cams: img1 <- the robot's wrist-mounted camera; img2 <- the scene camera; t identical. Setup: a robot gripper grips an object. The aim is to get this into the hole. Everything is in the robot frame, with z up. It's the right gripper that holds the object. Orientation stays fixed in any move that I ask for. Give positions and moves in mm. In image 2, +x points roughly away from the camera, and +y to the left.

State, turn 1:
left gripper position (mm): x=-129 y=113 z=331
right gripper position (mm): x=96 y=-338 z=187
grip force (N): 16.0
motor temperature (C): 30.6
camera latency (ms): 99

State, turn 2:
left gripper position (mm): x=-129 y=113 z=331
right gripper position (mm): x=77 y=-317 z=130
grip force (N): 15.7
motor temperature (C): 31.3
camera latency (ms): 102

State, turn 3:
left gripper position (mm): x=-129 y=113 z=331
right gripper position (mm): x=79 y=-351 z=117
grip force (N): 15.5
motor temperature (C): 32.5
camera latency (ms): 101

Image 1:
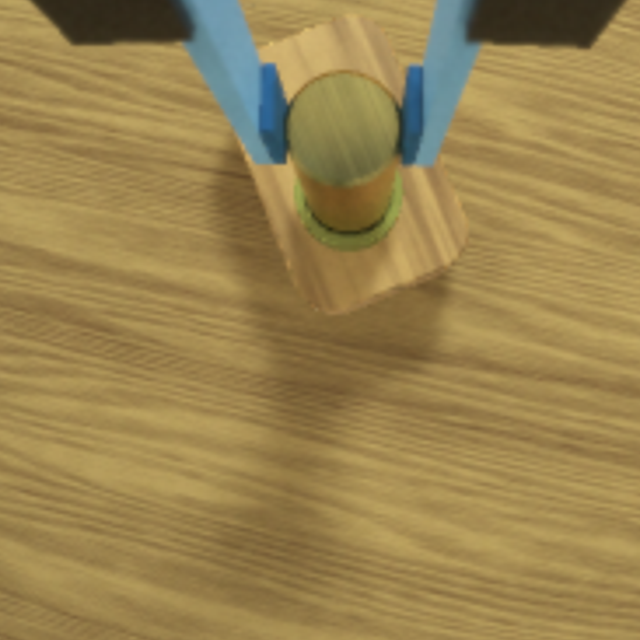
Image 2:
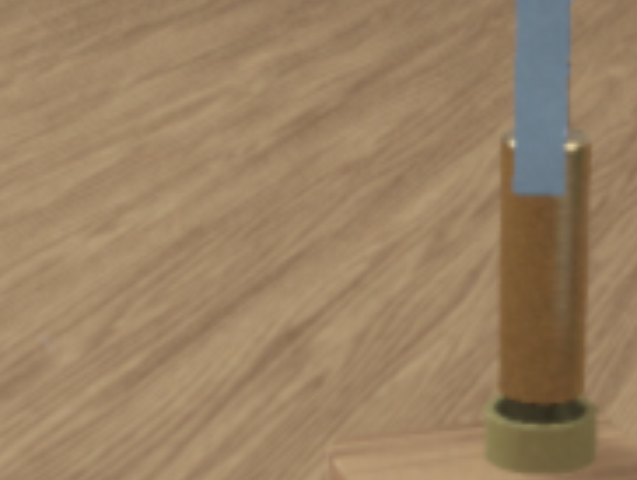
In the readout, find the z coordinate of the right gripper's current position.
117 mm
